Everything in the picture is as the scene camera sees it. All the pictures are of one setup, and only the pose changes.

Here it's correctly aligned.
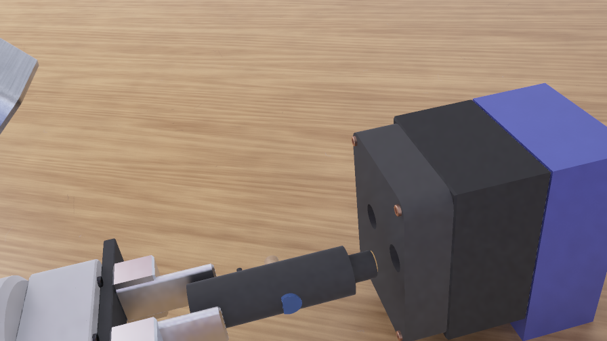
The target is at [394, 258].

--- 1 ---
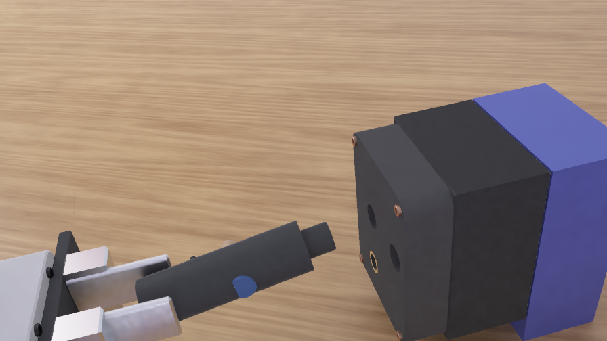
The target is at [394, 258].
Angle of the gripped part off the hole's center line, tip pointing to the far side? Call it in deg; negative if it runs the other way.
-6
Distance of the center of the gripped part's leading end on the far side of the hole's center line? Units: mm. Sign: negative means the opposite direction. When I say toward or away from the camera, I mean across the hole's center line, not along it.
-16.4

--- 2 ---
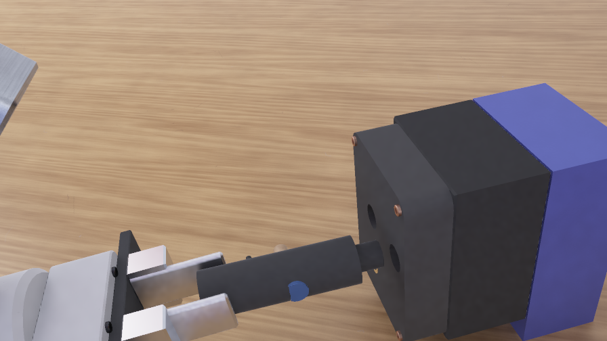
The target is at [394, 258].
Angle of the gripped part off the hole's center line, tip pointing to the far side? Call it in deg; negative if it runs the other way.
-2
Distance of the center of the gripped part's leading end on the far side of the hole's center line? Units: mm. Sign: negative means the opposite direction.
2.0

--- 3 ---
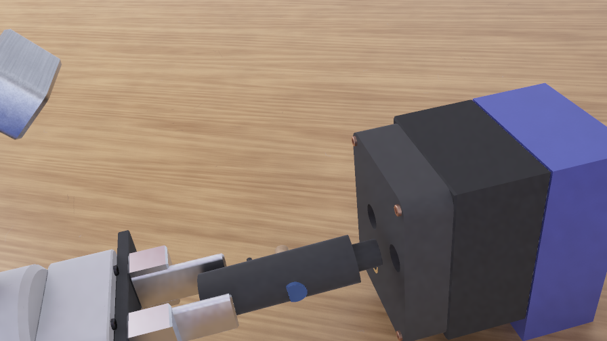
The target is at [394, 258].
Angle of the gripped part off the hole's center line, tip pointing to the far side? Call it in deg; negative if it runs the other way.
-7
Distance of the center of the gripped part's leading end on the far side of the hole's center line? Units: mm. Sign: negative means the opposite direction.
2.4

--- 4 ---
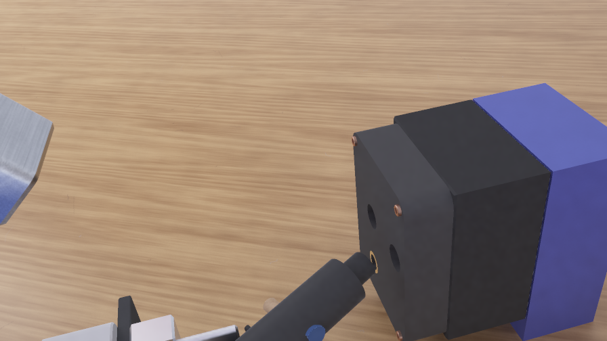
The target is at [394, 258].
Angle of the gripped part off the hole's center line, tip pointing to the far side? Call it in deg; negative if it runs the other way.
13
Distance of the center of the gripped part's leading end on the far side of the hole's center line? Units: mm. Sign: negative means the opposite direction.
1.3

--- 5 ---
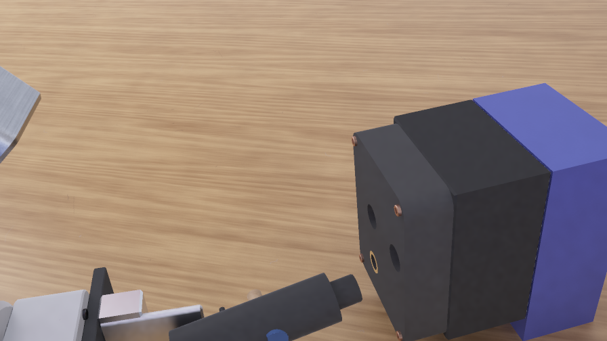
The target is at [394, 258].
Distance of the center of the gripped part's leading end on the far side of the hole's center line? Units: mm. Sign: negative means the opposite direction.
-1.6

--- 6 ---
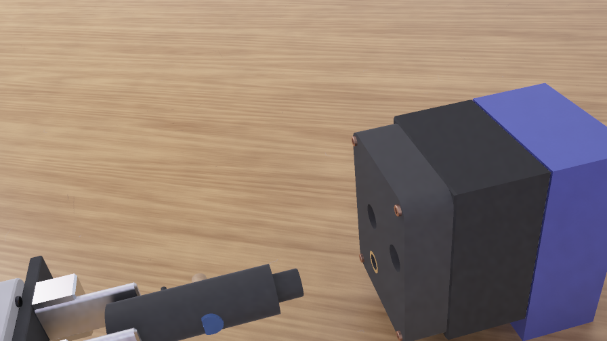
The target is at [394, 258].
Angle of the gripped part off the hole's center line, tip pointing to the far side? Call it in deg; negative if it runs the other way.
0
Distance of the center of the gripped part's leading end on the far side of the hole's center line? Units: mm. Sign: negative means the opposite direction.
0.0

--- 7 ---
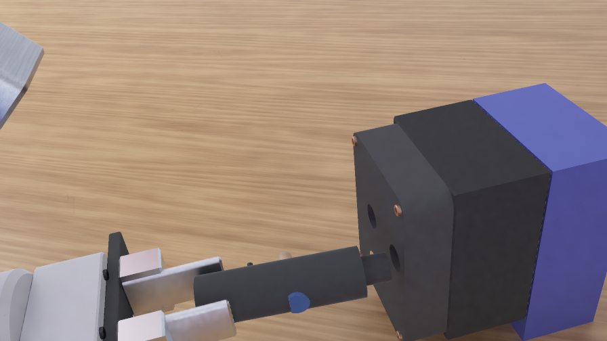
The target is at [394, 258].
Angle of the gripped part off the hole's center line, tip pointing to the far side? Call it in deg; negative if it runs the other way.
-5
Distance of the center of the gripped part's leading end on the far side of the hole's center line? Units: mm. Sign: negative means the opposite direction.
-12.4
